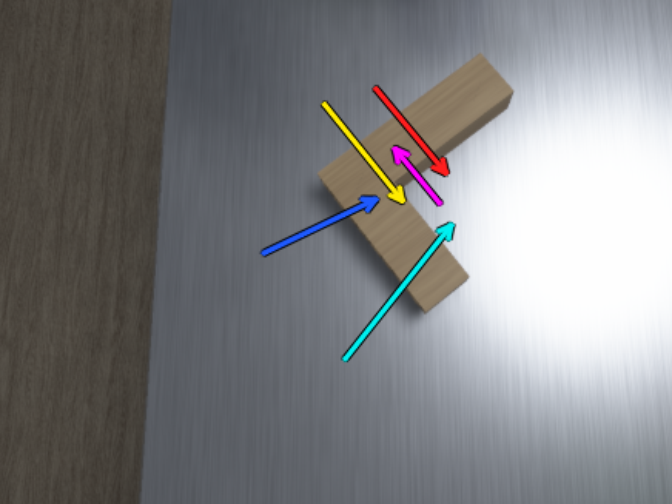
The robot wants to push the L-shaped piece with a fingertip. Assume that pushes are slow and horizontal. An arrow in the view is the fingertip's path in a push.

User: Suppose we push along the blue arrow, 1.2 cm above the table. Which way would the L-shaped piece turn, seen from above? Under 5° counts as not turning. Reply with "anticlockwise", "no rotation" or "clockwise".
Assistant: no rotation
